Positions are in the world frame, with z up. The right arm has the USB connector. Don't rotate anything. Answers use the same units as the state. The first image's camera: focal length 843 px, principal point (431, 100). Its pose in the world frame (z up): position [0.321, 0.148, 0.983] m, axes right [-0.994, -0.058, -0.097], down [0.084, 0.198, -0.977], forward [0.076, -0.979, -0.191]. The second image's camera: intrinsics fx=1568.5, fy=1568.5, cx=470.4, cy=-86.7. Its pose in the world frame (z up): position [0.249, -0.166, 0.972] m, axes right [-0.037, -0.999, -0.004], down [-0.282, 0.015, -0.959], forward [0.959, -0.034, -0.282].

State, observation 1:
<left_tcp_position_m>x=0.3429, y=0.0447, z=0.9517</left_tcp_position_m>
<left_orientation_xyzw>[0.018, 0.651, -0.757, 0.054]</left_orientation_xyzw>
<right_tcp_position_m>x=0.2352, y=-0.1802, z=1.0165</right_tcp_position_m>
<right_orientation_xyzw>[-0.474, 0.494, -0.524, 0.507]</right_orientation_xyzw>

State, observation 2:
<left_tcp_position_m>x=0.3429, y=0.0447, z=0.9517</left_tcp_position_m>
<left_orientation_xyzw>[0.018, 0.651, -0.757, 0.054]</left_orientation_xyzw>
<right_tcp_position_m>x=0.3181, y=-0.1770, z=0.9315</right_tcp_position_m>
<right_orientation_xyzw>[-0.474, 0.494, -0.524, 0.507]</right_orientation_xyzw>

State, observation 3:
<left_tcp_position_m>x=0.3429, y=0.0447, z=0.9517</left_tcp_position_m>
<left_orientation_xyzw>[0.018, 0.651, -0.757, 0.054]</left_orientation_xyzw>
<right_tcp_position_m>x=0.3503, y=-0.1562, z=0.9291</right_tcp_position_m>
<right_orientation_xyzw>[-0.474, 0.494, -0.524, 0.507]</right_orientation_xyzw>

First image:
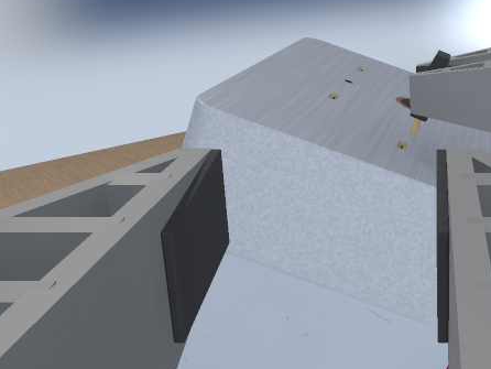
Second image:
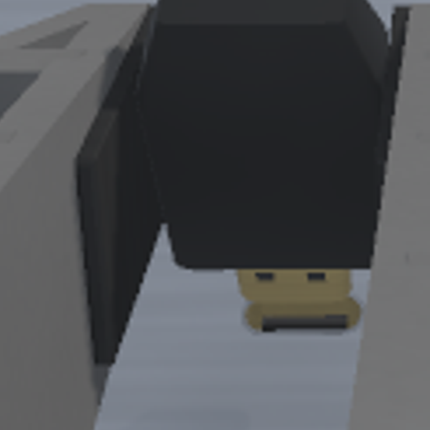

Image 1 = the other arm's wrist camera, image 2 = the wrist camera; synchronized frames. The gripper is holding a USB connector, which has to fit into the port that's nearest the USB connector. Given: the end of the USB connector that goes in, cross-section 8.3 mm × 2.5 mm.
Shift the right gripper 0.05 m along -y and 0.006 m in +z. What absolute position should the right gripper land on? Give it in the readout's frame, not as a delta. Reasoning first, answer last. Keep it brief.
Now at x=0.3503, y=-0.1562, z=0.9291
Move by x=0.0000, y=-0.0500, z=0.0060
x: 0.3503 + 0.0000 = 0.3503
y: -0.1562 - 0.0500 = -0.2062
z: 0.9291 + 0.0060 = 0.9351
Answer: x=0.3503, y=-0.2062, z=0.9351
